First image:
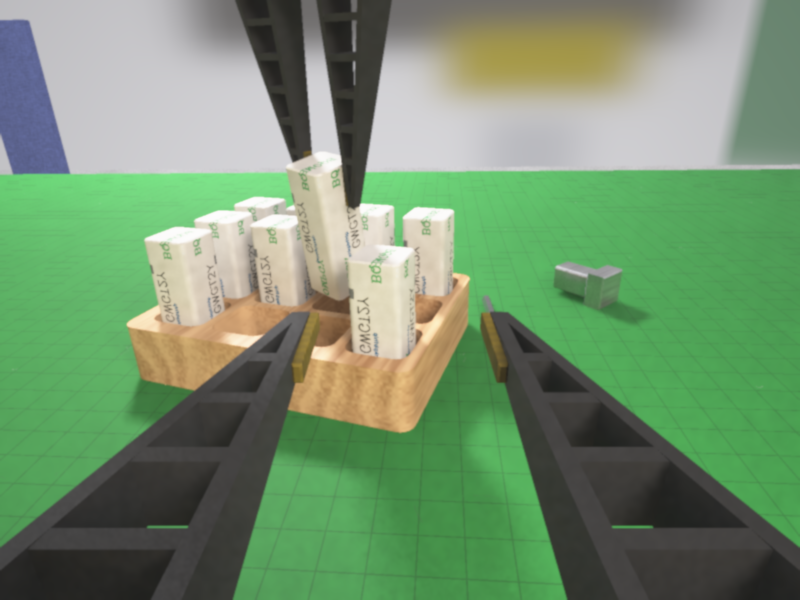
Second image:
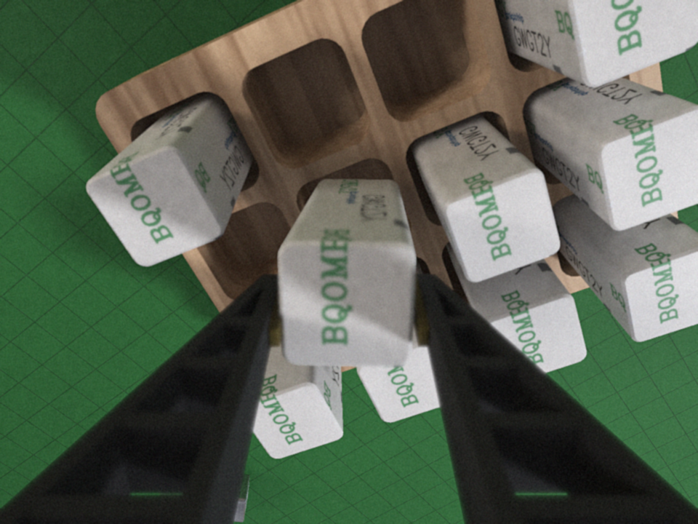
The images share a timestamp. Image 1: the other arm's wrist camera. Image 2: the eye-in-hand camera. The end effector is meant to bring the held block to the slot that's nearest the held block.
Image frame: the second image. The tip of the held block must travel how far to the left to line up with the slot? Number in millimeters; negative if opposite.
+0.8

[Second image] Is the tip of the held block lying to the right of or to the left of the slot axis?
Right

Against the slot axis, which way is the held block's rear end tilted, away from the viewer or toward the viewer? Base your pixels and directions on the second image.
Toward

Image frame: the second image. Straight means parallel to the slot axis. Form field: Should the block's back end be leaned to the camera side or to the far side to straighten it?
The back end should be leaned 11° to the far side.

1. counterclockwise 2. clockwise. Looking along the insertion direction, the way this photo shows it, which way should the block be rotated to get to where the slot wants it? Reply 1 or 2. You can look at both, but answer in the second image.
1

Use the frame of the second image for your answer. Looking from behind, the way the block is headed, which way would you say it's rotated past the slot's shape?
Clockwise.

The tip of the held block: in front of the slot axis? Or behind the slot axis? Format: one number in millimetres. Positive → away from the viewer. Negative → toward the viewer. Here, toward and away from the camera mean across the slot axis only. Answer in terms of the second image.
-3.1

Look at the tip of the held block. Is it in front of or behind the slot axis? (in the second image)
In front

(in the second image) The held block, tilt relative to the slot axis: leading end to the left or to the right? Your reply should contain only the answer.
Right

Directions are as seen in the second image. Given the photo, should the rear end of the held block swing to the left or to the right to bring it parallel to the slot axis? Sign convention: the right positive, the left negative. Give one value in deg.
+3

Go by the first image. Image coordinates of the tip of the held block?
[340, 284]

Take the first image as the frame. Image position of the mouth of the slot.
[346, 300]

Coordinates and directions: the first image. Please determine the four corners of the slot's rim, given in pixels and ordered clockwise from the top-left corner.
[307, 308], [333, 287], [383, 293], [361, 316]

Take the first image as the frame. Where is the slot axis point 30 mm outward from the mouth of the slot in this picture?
[343, 255]

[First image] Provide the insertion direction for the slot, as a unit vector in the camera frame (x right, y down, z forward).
[0.02, 0.92, 0.40]

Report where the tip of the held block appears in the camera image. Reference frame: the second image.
[357, 219]

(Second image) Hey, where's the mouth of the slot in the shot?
[354, 214]

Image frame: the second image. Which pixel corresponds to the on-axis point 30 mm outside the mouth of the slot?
[358, 252]

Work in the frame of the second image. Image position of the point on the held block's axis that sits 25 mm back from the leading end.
[355, 238]

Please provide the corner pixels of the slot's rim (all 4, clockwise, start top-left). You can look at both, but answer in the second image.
[289, 189], [383, 151], [416, 237], [329, 270]

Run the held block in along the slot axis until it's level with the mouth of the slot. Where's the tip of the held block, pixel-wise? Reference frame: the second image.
[356, 206]

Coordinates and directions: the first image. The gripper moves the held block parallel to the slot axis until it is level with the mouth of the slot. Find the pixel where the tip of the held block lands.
[342, 302]

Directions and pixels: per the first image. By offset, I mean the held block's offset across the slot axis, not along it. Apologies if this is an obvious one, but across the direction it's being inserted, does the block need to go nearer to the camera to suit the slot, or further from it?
further

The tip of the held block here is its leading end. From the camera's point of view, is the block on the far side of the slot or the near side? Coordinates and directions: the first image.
The near side
